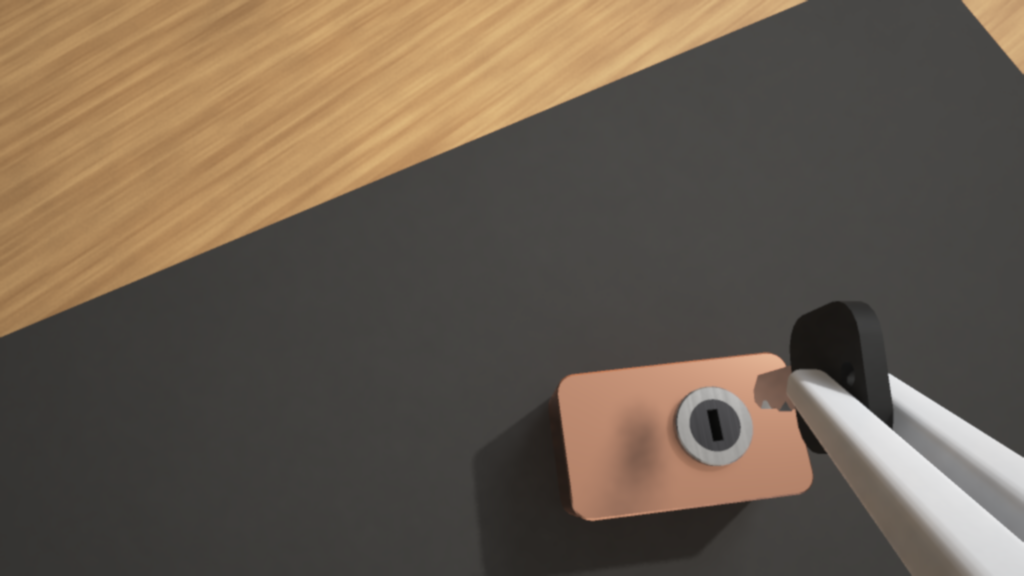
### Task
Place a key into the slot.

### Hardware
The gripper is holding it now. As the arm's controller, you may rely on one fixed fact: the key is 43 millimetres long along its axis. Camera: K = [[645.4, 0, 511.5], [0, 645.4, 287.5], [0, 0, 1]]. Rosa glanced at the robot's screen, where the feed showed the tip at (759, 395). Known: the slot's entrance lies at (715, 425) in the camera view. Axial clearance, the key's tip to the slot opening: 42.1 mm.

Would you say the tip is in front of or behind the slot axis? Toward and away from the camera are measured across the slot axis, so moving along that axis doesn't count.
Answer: In front
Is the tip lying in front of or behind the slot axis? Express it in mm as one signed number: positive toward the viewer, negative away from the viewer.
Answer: 3.2
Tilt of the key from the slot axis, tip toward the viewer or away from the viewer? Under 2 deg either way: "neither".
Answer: neither
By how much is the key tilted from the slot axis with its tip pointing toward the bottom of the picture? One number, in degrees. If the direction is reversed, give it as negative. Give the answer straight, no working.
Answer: -3
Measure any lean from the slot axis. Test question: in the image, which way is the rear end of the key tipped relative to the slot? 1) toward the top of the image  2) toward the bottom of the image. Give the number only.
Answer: 2
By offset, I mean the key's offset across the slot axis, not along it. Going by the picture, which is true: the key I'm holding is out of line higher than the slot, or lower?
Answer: higher
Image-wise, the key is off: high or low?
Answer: High
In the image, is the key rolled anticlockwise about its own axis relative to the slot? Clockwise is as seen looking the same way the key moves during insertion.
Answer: No
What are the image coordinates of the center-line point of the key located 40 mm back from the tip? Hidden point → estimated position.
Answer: (864, 372)
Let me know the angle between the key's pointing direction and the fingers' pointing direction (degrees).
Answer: 32 deg
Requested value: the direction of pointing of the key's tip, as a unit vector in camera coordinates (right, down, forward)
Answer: [-0.02, 0.25, 0.97]
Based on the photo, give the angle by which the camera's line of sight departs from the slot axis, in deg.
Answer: 19 deg
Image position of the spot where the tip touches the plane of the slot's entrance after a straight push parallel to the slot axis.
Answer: (699, 417)
